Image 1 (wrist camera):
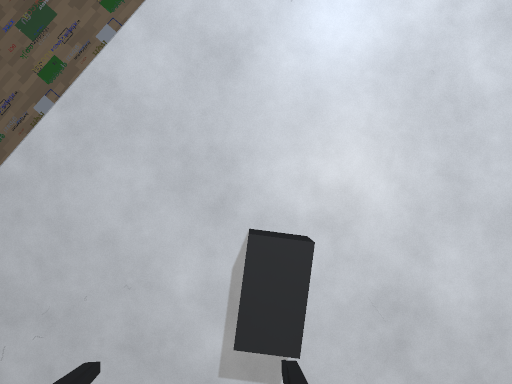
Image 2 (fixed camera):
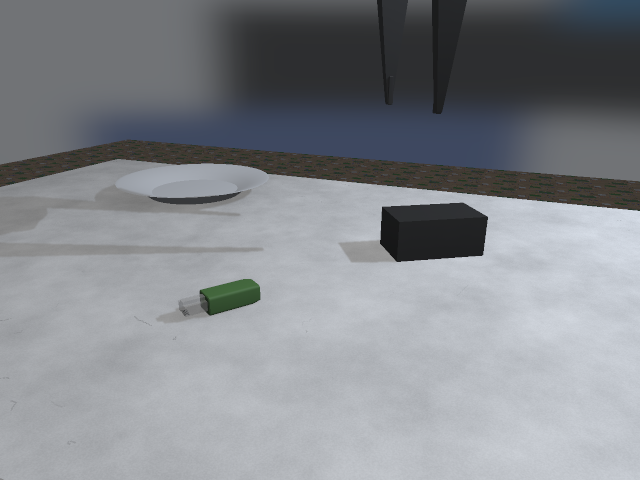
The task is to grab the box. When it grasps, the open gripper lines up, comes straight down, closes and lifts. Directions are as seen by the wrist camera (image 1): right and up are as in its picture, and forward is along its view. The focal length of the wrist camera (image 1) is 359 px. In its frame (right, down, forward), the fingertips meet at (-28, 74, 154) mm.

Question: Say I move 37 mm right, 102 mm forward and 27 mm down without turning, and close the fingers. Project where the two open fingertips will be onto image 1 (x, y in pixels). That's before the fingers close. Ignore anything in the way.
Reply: (215, 334) and (323, 333)

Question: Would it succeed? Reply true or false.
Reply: true
